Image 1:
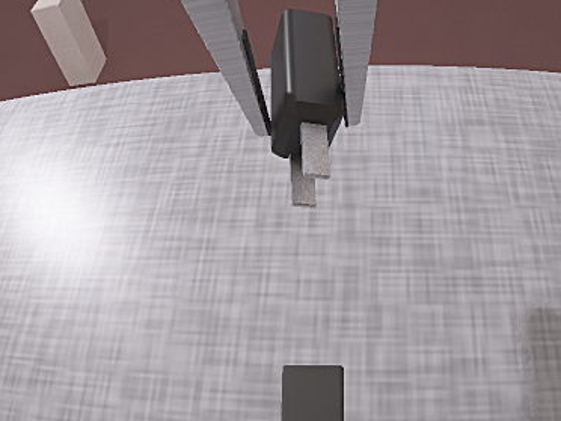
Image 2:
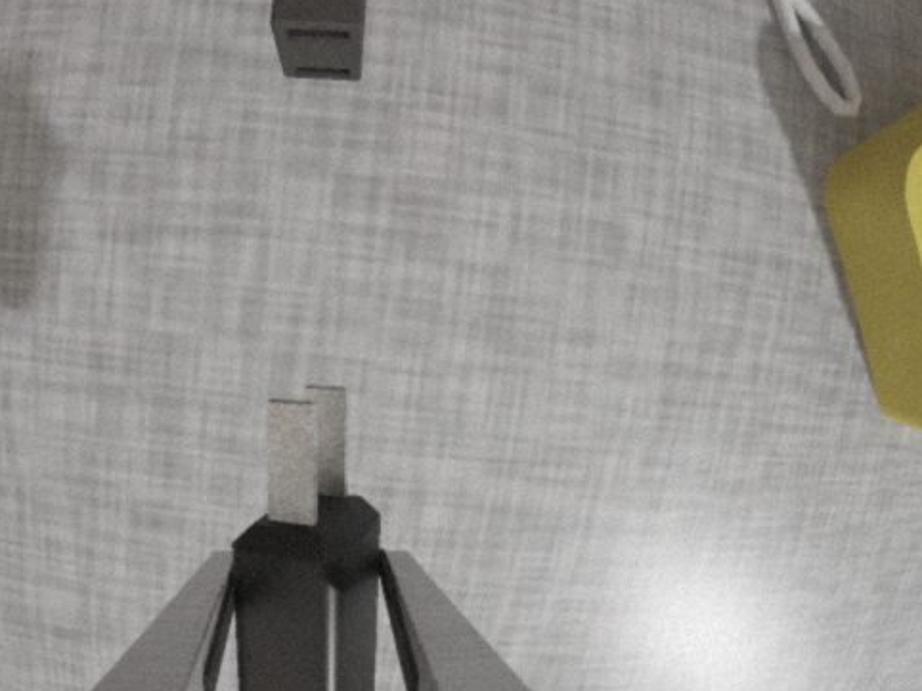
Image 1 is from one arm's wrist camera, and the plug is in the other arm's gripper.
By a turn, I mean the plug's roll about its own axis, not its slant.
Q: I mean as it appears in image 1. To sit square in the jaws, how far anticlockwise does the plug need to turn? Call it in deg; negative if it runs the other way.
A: 21

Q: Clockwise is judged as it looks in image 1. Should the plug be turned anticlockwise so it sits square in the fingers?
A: yes

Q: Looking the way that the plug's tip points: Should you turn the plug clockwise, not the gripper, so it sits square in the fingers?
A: yes
